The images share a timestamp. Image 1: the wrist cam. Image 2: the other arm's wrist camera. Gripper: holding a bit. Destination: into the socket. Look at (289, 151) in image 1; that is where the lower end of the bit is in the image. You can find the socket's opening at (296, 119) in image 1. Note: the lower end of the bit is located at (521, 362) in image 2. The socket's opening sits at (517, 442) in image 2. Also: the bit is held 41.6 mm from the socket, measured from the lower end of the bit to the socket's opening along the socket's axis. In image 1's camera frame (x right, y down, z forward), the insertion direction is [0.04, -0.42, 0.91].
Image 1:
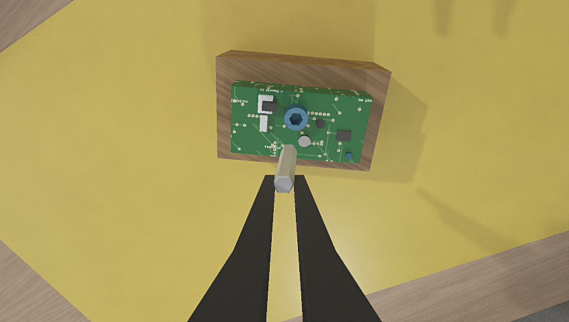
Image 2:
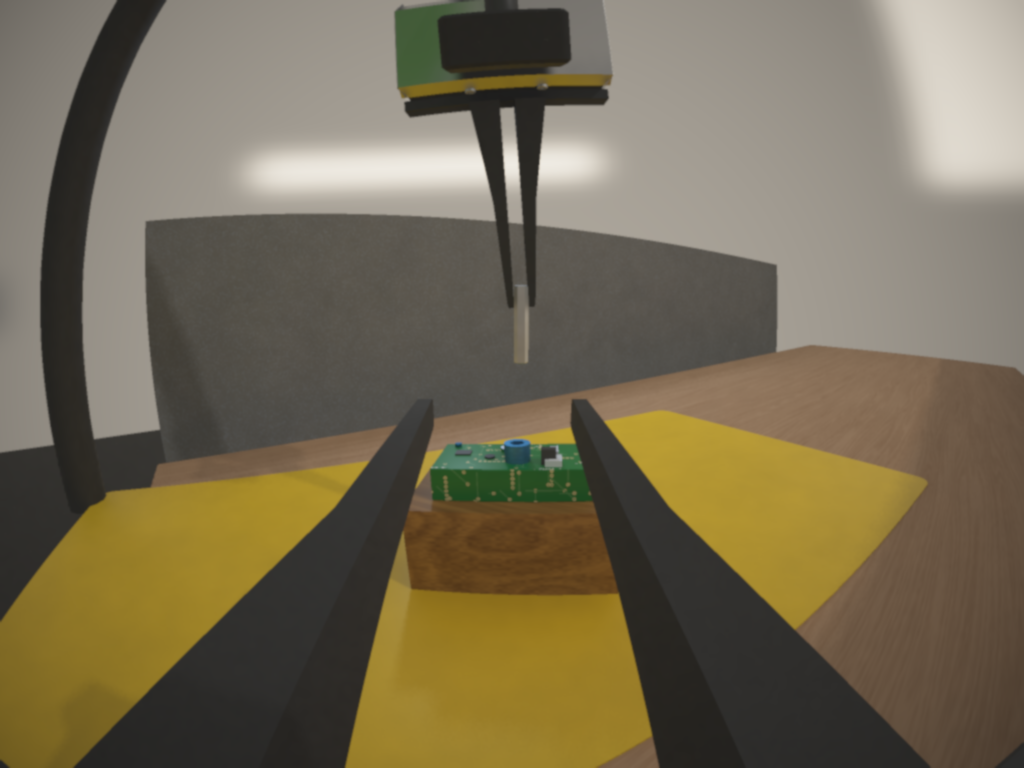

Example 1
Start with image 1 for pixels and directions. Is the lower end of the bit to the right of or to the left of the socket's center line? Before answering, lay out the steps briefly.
Tip at (289, 151), socket at (296, 119)
Gap along the axis ≈ 41.6 mm
Pushed straight in, it lands at (290, 123)
Its miss has a component of 5.1 px to the left
Scale that way ≈ 1.72 px/mm
Offset = 5.1 / 1.72 = 3.0 mm
Answer: Left
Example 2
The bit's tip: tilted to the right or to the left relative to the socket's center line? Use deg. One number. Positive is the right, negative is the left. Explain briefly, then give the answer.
Tip at (289, 151)
30 mm back along its center line: (284, 175)
If it were straight, that would be at (287, 183)
The difference has a component of 2.4 px to the left
At about 2.74 px/mm, that's 2.4 / 2.74 = 0.9 mm
Its rear end leans asin(0.9 / 30) = 2° that way, so its tip points to the right
Answer: 2
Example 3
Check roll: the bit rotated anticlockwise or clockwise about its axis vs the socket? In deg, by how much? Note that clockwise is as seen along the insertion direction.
Anticlockwise, 5°
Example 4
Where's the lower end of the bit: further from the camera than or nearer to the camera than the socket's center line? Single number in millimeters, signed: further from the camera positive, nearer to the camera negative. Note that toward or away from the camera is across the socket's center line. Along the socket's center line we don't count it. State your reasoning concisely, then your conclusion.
Image 1: tip at (289, 151), socket at (296, 119)
Image 2: tip at (521, 362), socket at (517, 442)
Let g be the gap along the axis, d the offset away from image 1's camera, and s the offset to the right in image 1
s ≈ -3.0 mm
In image 1 it looks 14.3 mm out along the axis: 0.29 g + 0.96 d + 0.03 s = 14.3
In image 2 it looks 40.4 mm out along the axis: 0.96 g + 0.3 d = 40.4
Solving: g = 41.3 mm, d = 2.5 mm
Answer: 2.5
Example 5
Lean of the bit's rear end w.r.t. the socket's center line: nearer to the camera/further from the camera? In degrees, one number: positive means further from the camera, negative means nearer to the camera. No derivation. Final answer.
-6
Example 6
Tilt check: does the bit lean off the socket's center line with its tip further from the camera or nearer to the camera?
Further
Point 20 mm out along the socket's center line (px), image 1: (295, 130)
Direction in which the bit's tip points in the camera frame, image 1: [0.06, -0.33, 0.94]
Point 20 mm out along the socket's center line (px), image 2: (516, 405)
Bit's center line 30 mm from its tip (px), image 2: (521, 303)
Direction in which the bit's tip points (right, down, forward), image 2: [0.01, 0.97, 0.26]
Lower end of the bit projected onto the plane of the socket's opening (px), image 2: (522, 441)
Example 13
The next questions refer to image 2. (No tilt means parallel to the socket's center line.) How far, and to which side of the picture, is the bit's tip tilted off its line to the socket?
2° to the left
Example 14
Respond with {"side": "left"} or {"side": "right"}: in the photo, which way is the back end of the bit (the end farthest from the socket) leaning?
{"side": "right"}
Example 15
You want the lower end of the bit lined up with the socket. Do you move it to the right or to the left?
Left
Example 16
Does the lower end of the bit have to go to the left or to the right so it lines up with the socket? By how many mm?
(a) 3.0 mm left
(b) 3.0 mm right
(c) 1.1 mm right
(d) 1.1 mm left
a
